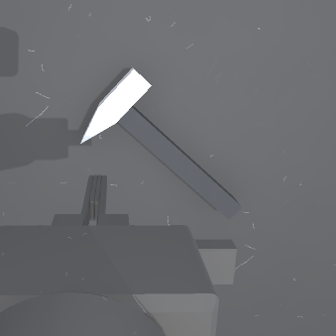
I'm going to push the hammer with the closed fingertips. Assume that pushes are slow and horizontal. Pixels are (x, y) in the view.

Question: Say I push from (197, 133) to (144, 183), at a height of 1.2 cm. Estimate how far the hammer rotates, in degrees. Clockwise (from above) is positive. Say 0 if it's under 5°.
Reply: 36
